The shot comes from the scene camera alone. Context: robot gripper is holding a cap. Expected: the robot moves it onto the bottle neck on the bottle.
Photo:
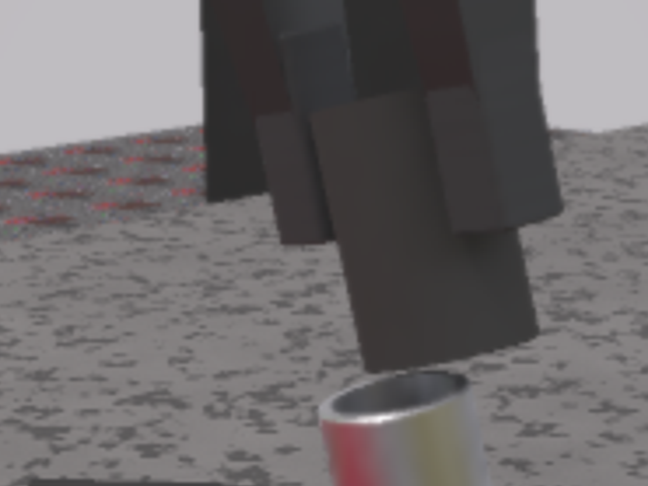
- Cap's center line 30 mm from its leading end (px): (398, 101)
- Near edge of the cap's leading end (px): (455, 361)
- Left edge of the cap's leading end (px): (364, 372)
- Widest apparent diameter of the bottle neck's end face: 157 px
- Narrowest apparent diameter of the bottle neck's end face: 40 px
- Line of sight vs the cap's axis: 85.1°
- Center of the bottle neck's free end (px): (393, 394)
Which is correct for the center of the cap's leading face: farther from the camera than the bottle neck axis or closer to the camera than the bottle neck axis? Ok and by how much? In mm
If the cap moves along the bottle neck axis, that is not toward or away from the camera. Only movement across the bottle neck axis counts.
Farther, 6 mm
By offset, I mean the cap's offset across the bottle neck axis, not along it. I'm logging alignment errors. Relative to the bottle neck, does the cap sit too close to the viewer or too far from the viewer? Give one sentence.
It sits too far from the viewer.
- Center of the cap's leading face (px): (452, 353)
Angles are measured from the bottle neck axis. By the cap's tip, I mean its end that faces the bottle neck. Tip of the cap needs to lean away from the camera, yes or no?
Yes
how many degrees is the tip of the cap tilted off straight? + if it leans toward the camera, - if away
+9.1°
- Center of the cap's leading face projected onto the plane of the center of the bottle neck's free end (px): (455, 367)
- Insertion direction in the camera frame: [0.20, 0.97, 0.16]
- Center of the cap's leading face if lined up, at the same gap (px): (390, 379)
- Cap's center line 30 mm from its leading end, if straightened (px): (403, 102)
